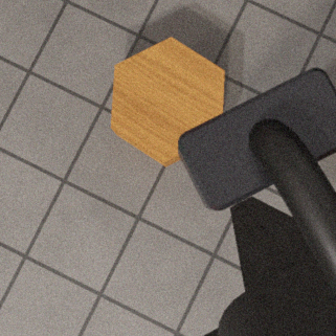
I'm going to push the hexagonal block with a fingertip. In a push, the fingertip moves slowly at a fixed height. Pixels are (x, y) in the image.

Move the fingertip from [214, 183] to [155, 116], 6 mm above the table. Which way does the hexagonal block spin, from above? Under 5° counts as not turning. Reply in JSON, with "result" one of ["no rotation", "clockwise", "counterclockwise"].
{"result": "clockwise"}
